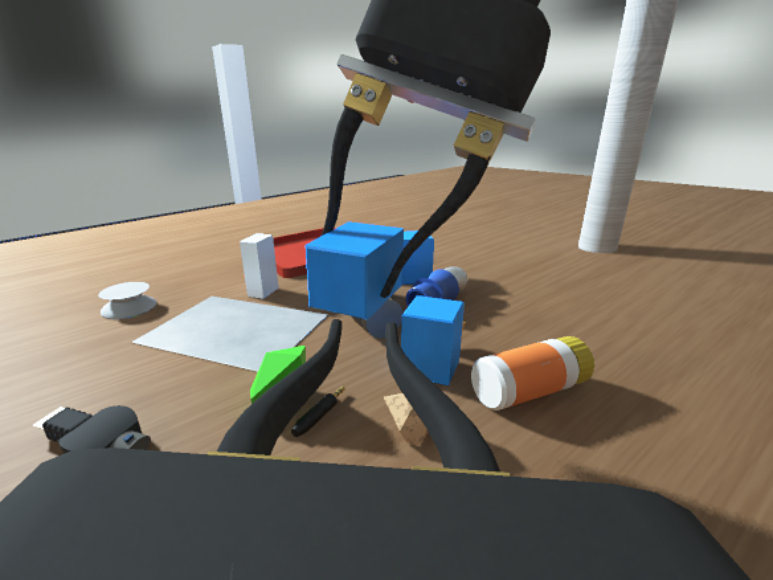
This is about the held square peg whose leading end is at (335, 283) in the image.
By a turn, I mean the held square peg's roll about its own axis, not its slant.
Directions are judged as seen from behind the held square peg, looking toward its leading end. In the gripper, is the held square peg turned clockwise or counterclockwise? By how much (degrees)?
17 deg clockwise

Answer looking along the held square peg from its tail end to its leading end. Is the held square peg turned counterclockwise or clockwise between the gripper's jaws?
clockwise

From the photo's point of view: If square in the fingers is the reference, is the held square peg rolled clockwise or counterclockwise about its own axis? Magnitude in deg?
17 deg counterclockwise

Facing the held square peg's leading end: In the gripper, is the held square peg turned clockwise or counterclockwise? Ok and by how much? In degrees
17 deg counterclockwise
